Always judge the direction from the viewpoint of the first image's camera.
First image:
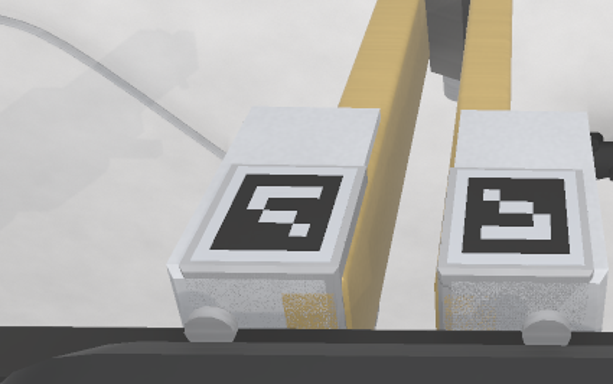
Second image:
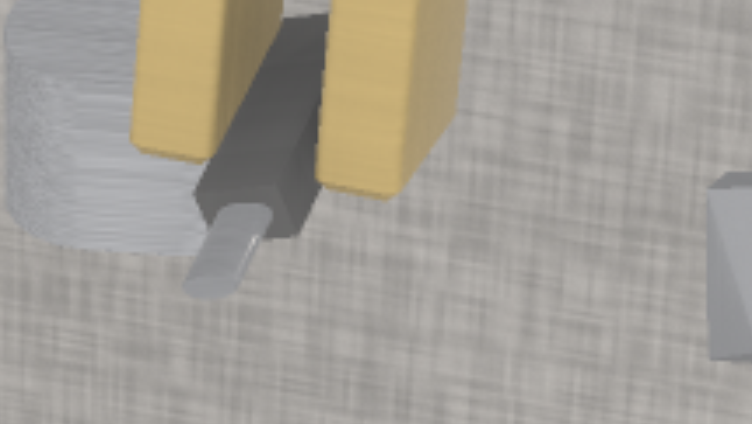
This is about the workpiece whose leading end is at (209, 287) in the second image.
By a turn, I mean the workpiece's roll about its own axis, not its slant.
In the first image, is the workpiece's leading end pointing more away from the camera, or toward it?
Away
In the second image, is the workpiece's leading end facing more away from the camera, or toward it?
Toward
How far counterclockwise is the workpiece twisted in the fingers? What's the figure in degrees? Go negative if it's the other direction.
-20.6
